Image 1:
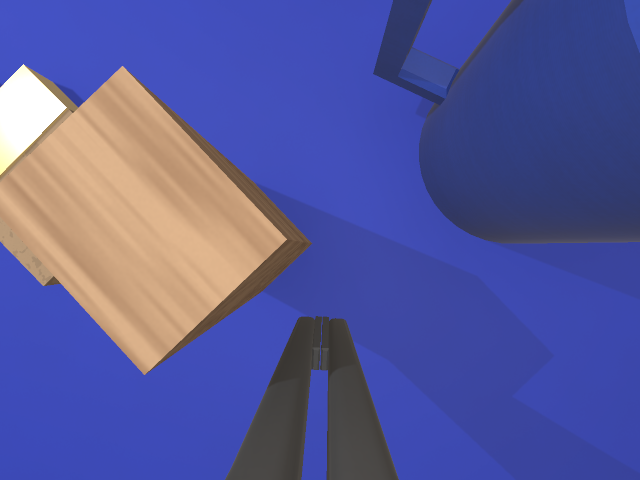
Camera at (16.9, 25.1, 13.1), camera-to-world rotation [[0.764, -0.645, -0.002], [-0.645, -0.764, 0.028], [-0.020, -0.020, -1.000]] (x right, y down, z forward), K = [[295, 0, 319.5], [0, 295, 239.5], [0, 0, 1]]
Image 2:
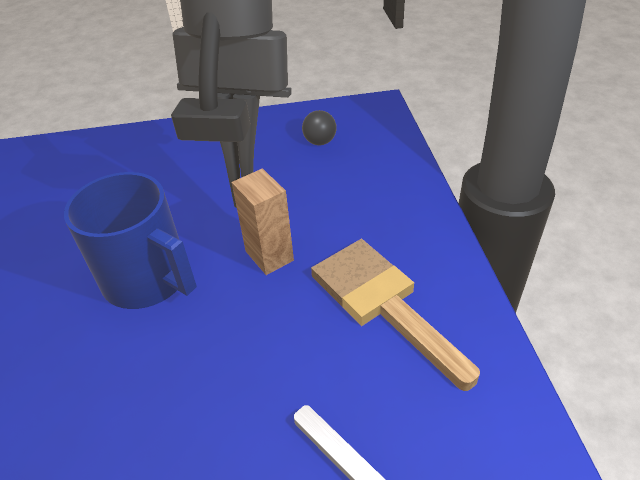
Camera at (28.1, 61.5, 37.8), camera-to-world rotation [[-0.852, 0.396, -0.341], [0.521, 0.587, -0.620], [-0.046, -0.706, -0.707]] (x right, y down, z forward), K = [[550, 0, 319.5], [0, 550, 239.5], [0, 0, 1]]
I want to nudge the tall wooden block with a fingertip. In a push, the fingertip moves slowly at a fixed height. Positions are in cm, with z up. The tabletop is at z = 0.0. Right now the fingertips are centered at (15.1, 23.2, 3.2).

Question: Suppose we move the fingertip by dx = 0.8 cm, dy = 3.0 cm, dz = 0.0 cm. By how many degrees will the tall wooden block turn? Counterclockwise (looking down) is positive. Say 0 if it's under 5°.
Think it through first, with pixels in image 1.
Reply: The push goes from (321, 325) to (283, 240).
In image 1, it goes mostly up.
The center of mass is at (225, 231). Projected to the push's height, it's at (236, 233).
The push's line passes right of the center of mass.
Pushing up, right of the center of mass, turns it counterclockwise.
Answer: 15
